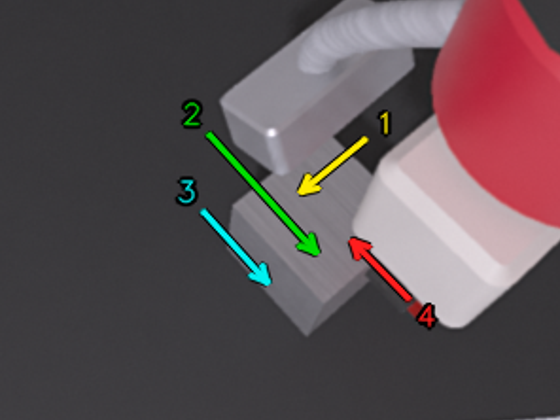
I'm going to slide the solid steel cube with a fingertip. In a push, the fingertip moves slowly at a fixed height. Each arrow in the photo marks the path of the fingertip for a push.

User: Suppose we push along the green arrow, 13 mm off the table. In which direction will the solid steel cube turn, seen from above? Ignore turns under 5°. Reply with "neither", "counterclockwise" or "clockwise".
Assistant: neither
